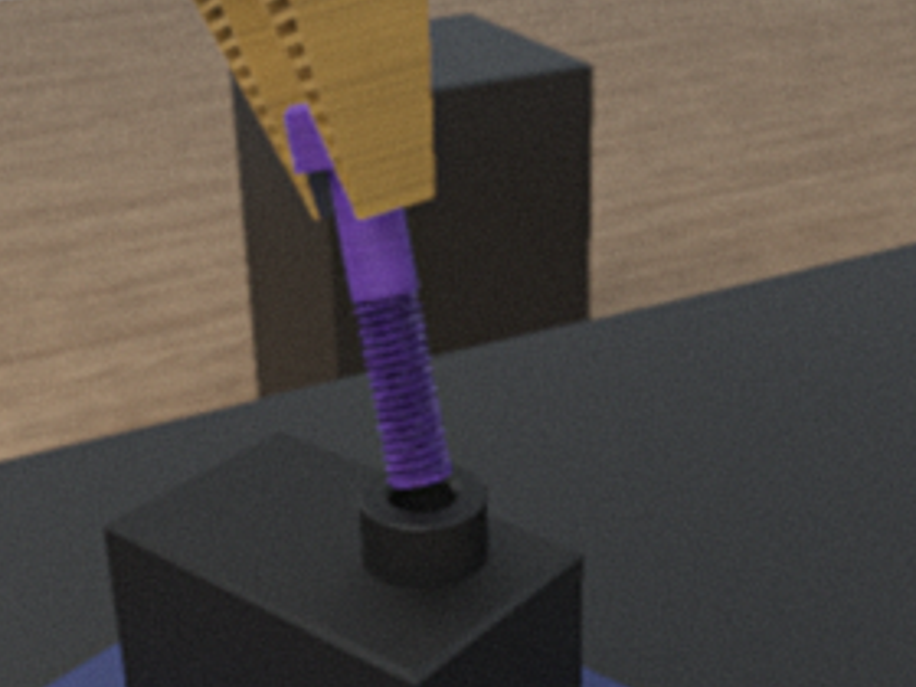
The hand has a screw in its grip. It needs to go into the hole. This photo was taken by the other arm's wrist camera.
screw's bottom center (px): [420, 477]
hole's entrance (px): [423, 492]
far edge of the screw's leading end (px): [421, 469]
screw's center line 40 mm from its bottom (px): [378, 259]
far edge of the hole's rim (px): [422, 475]
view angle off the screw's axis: 77°
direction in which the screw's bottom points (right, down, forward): [0.18, 0.98, 0.13]
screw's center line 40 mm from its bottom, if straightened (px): [413, 271]
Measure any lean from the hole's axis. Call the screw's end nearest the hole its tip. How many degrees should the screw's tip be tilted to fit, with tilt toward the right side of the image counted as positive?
-9°
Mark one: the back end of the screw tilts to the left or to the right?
left
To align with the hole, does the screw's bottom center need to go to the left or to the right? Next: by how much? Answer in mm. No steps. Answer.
right, 0.3 mm
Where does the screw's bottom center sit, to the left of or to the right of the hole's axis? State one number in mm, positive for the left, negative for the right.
0.3
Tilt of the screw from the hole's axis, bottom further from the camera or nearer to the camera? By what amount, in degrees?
nearer, 17°
